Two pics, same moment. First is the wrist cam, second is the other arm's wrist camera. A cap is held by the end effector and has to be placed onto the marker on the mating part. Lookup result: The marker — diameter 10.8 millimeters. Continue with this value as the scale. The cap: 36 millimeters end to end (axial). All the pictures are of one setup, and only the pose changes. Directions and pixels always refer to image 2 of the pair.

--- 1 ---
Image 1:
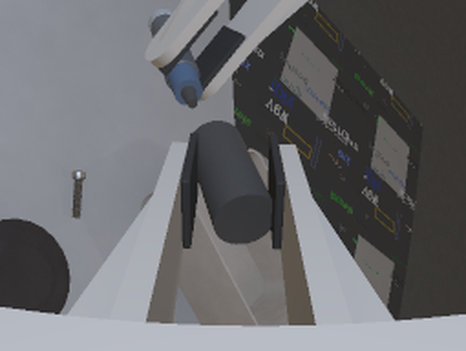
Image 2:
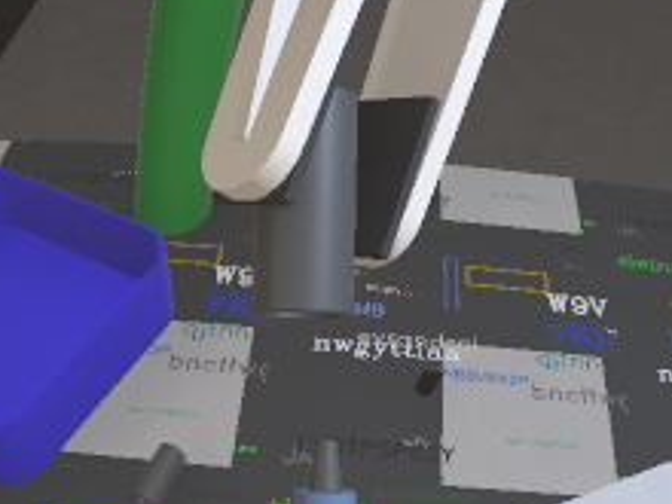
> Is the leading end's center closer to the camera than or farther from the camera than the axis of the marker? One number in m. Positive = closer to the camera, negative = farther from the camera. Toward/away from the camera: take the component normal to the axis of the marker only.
0.000
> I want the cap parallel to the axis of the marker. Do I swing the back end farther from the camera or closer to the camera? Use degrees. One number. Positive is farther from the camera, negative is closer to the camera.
0.0
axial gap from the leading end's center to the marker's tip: 0.020 m

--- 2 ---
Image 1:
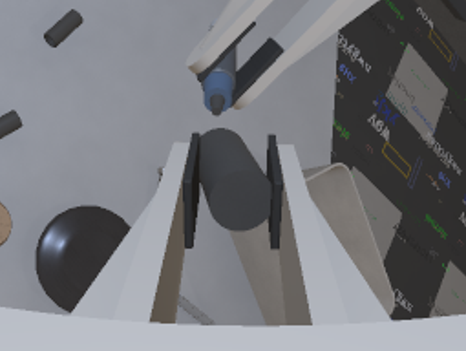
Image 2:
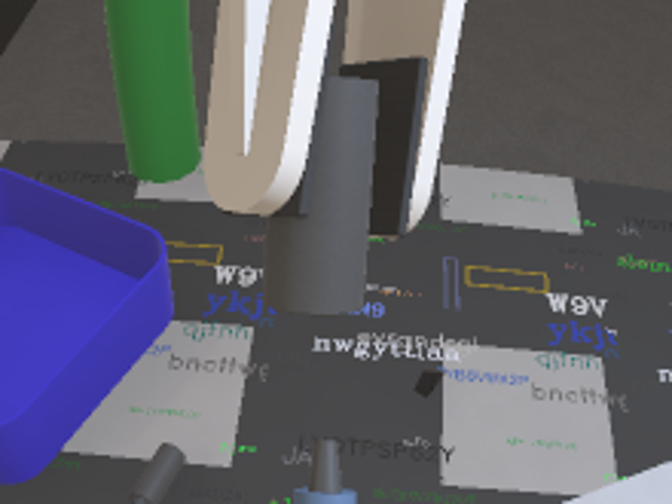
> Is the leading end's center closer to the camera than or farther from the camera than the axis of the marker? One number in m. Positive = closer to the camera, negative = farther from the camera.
-0.001
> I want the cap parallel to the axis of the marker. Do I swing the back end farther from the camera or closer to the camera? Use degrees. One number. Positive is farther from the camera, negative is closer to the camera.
17.7
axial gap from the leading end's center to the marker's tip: 0.022 m

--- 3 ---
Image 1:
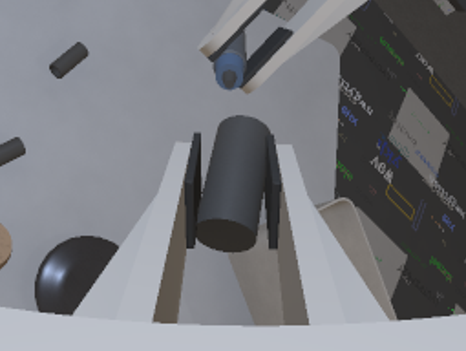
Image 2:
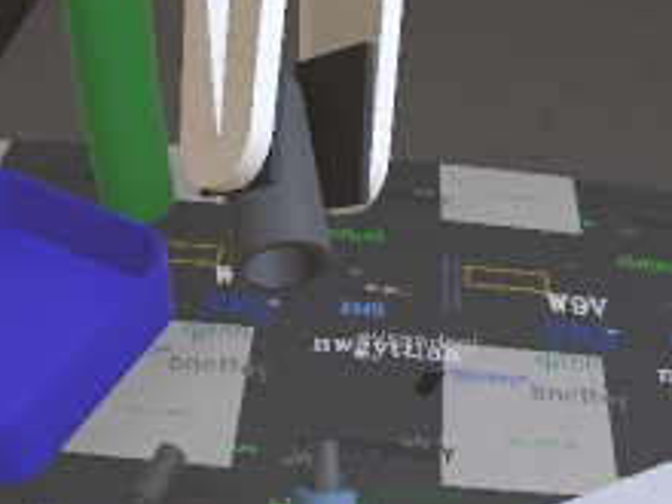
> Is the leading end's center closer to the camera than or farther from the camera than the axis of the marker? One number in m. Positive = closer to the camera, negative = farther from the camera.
-0.001
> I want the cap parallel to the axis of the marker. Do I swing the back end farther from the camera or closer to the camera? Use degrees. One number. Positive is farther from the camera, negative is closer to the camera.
-23.1
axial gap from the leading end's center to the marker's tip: 0.027 m

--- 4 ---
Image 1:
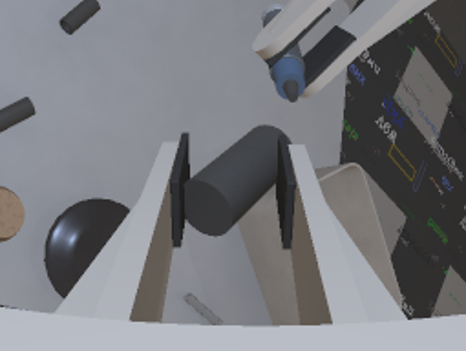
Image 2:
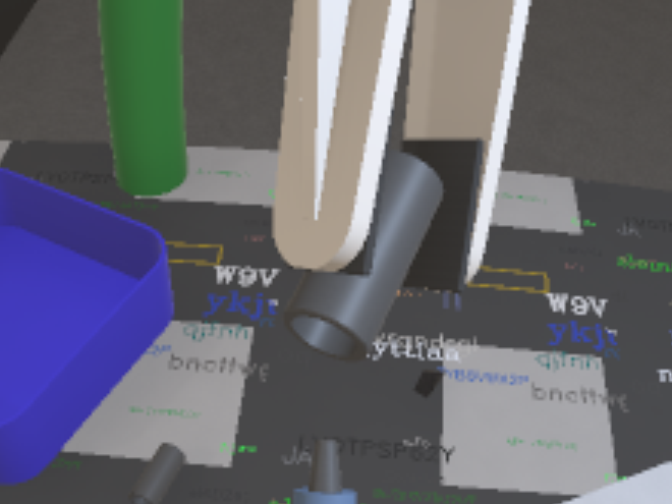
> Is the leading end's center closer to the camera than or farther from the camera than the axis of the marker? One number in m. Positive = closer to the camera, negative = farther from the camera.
-0.011
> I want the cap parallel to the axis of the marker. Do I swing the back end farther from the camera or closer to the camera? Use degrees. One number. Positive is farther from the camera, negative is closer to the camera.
-20.9
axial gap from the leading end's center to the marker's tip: 0.017 m

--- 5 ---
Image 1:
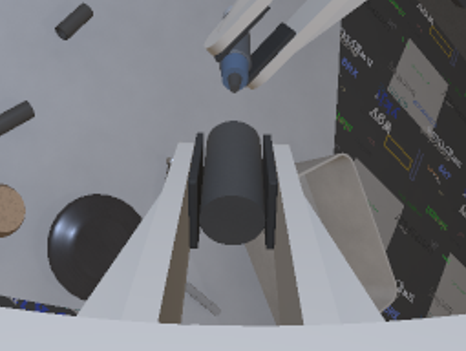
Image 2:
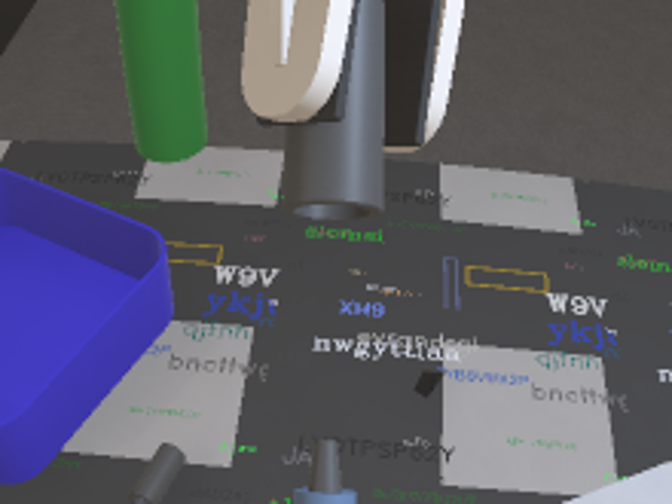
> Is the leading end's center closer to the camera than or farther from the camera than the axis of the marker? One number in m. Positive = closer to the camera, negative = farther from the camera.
0.000
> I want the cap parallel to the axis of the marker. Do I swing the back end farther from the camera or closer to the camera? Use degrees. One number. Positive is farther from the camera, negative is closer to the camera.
0.0
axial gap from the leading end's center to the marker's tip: 0.036 m

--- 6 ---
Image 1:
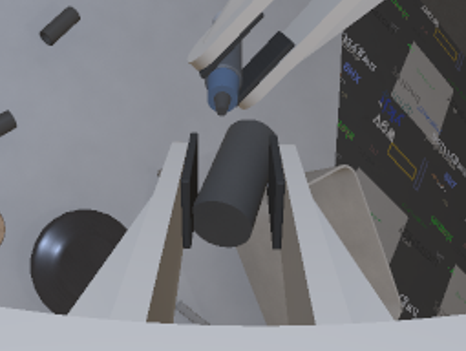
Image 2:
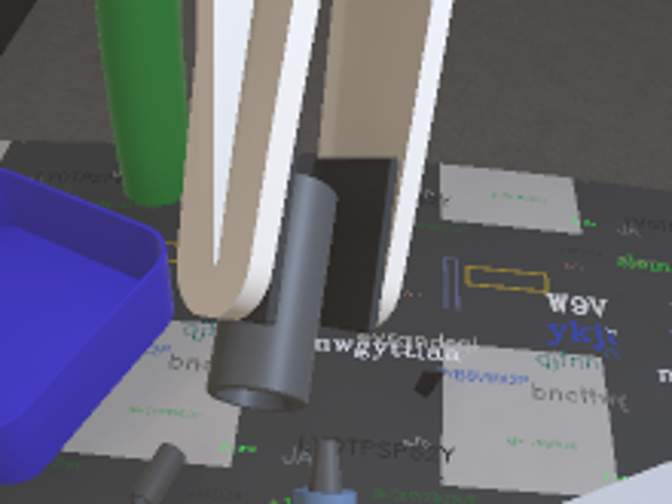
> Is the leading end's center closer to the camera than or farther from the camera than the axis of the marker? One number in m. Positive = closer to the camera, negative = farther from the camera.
0.001
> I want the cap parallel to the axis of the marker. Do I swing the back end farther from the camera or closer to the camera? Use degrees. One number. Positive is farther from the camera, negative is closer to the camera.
-13.0
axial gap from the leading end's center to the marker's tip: 0.006 m
